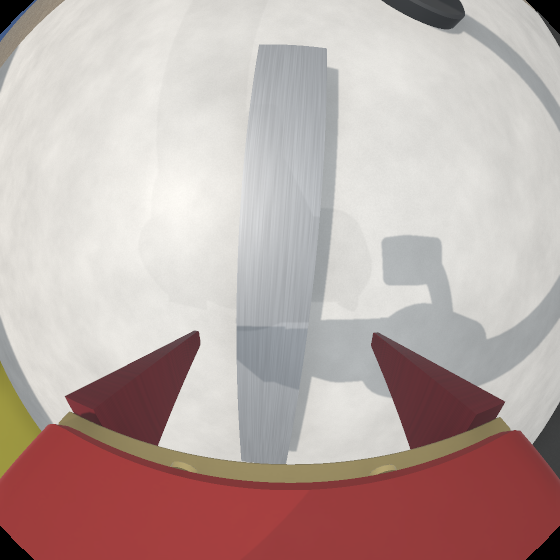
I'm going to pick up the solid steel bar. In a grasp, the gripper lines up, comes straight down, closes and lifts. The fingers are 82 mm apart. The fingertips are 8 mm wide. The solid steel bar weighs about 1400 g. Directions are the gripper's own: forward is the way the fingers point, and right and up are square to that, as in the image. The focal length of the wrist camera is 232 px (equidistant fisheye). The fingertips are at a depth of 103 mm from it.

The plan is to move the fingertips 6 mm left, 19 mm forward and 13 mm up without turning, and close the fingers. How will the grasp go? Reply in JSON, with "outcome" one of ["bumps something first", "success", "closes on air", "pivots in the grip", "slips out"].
{"outcome": "success"}

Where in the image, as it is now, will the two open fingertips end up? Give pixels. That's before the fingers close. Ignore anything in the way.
[199, 298] and [353, 300]

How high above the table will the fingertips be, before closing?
9 mm
